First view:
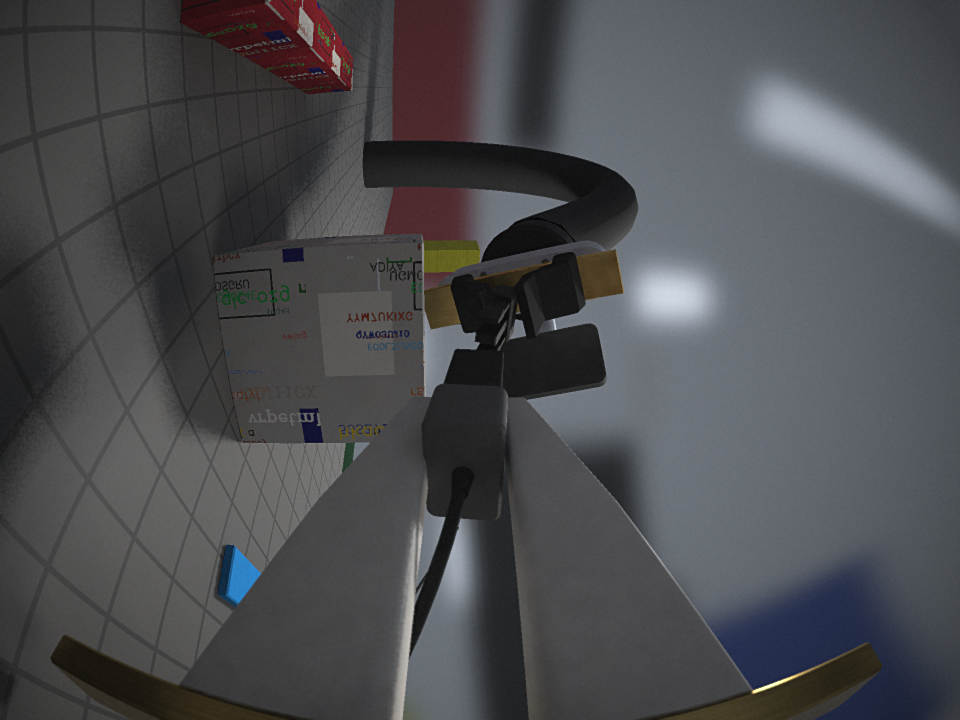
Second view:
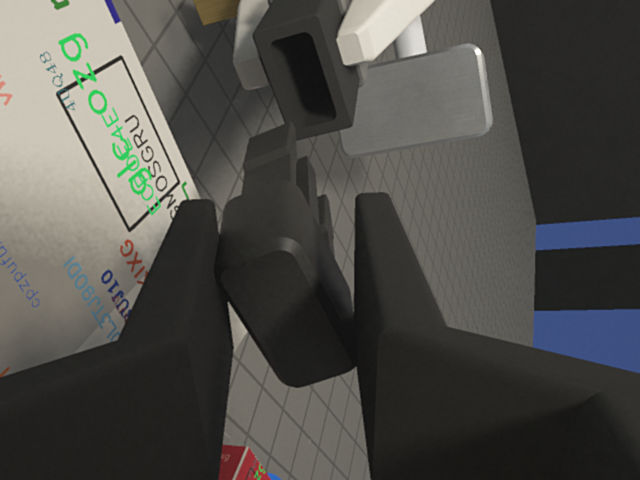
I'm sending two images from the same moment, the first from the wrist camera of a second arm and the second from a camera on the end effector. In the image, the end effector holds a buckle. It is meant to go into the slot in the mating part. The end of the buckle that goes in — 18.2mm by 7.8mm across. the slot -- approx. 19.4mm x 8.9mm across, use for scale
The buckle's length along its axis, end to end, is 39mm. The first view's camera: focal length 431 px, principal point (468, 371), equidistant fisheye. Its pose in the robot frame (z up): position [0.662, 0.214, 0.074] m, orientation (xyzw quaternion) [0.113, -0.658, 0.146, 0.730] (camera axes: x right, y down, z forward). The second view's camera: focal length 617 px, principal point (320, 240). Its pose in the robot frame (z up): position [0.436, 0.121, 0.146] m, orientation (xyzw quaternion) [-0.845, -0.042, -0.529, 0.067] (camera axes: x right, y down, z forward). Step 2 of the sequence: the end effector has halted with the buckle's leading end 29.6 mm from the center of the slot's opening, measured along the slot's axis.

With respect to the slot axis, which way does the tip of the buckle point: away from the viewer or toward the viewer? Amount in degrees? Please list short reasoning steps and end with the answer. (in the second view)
Tip at (290, 171)
30 mm back along its center line: (290, 277)
If it were straight, that would be at (256, 286)
The difference has a component of 16.2 px toward the viewer
At about 5.82 px/mm, that's 16.2 / 5.82 = 2.8 mm
Its tail end leans asin(2.8 / 30) = 5° that way, so its tip points away from the viewer
So: away, 5°
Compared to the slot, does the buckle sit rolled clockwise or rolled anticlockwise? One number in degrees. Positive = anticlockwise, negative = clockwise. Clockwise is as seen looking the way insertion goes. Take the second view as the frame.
+5
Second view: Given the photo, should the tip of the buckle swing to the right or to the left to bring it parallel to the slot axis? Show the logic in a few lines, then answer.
Tip at (290, 171)
30 mm back along its center line: (290, 277)
If it were straight, that would be at (256, 286)
The difference has a component of 29.0 px to the right
At about 7.73 px/mm, that's 29.0 / 7.73 = 3.8 mm
Its tail end leans asin(3.8 / 30) = 7° that way, so its tip points to the left
So: right
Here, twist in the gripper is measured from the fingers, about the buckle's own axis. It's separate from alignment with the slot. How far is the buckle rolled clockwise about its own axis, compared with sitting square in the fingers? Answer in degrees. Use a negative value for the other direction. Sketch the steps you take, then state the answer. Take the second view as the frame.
Across its tip, its midline runs from (269, 179) to (311, 163)
Square in the fingers, that would run from (267, 172) to (313, 170)
So it's rolled about 21° anticlockwise
So: -21
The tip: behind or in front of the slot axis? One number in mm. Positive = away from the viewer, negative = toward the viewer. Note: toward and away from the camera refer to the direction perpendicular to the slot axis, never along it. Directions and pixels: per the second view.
+3.3
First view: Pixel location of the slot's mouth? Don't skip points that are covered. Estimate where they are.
(478, 387)
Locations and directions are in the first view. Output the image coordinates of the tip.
(485, 339)
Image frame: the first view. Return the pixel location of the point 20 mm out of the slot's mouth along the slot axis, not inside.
(482, 360)
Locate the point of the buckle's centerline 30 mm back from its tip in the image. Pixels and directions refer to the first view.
(500, 315)
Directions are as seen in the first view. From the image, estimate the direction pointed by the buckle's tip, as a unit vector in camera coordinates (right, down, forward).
[-0.25, 0.40, -0.88]
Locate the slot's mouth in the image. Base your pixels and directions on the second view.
(304, 82)
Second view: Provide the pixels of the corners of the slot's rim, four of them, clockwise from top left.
(267, 42), (310, 29), (338, 119), (298, 129)
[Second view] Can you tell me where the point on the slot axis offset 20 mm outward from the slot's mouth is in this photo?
(289, 124)
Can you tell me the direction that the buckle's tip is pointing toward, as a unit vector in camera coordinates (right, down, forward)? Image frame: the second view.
[-0.04, -0.55, 0.84]
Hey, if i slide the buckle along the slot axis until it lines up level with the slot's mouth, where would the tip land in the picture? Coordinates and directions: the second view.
(311, 100)
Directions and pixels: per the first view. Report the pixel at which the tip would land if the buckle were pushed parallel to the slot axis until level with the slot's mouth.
(479, 375)
